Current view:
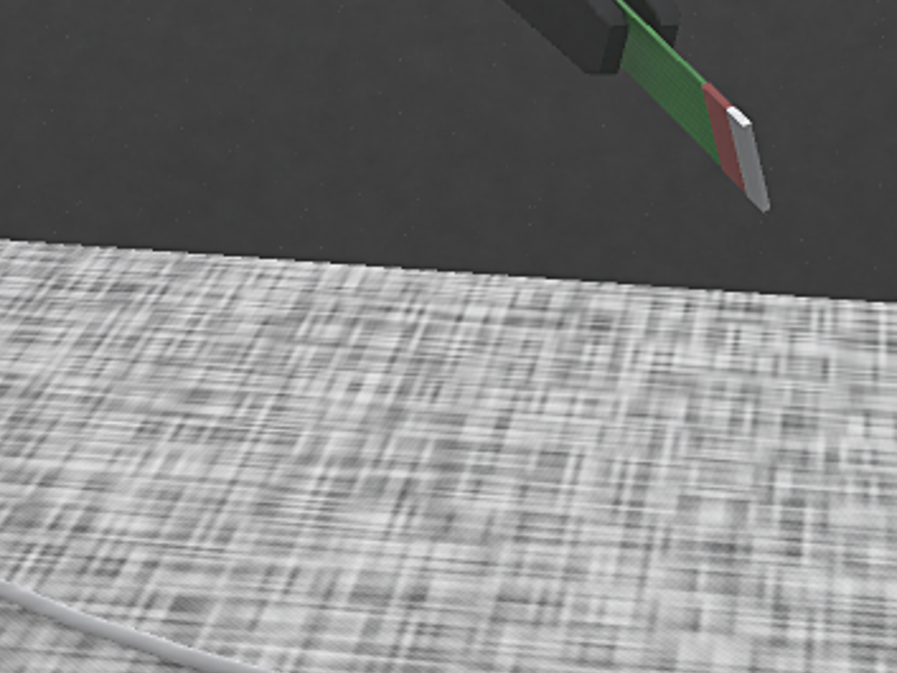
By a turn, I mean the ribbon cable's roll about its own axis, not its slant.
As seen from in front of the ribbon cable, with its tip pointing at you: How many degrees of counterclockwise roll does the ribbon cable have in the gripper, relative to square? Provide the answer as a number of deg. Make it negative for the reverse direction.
26
